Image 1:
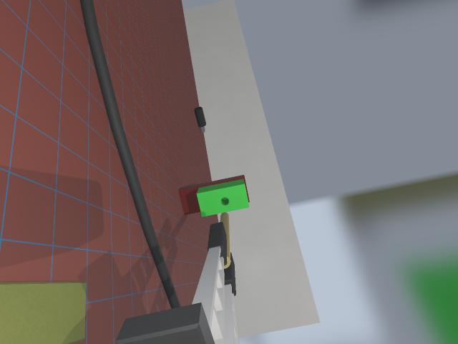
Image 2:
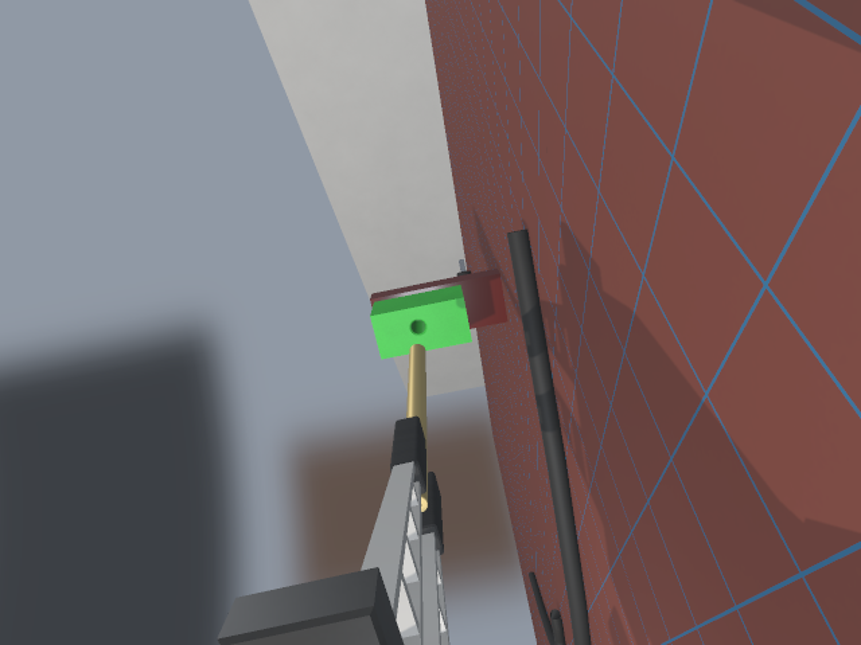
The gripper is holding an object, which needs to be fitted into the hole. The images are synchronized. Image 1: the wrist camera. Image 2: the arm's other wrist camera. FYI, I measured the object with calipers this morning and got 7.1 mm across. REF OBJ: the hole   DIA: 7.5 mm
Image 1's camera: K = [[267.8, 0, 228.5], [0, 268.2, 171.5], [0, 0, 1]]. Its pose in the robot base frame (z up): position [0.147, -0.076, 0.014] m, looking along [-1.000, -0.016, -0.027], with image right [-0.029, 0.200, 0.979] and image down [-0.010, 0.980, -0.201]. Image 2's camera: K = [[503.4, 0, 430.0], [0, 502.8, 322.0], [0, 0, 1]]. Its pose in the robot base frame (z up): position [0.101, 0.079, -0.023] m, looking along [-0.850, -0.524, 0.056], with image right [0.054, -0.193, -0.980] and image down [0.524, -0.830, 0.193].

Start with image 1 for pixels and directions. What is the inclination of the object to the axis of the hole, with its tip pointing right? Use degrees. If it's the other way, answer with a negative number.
0.2
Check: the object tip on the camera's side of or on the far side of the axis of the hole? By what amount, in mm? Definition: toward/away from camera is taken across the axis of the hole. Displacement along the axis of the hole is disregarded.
far side, 2.1 mm
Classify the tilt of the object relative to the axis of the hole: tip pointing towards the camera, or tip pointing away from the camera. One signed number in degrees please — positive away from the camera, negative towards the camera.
4.9
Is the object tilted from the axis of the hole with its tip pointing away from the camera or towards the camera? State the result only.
away
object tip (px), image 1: [224, 216]
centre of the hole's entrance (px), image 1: [224, 201]
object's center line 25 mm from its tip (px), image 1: [224, 225]
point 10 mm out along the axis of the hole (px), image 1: [224, 204]
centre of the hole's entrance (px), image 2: [418, 327]
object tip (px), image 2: [417, 351]
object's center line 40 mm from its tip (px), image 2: [416, 403]
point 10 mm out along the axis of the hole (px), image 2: [418, 334]
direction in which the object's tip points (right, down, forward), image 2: [-0.02, -0.43, 0.90]
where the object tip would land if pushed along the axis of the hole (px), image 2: [418, 323]
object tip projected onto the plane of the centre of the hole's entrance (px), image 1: [224, 203]
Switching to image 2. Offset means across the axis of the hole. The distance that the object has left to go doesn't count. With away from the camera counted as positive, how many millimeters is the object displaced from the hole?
-2.1 mm
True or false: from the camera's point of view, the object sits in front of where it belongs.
True
